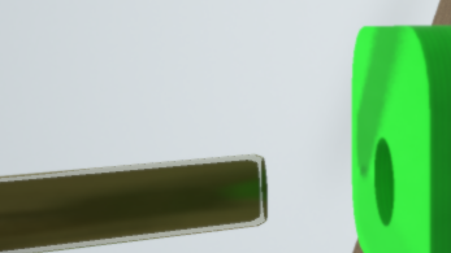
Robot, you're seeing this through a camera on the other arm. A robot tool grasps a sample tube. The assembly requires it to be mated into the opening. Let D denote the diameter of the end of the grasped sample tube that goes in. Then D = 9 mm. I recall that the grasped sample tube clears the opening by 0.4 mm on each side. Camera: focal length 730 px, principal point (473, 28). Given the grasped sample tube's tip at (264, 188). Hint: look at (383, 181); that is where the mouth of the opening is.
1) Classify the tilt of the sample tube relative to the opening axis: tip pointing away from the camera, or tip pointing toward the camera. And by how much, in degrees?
1° away
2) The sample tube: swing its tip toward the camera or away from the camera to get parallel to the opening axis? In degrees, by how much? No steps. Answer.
1° toward
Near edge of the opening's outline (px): (394, 180)
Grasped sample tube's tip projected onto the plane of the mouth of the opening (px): (354, 182)
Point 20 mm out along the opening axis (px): (189, 195)
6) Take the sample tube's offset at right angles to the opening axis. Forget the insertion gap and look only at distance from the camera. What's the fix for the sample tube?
Move it toward the camera.
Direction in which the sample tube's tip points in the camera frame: [0.93, -0.03, 0.37]
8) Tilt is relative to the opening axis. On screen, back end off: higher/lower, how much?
Lower, 2°
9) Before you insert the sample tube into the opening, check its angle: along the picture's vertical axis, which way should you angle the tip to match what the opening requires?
Down
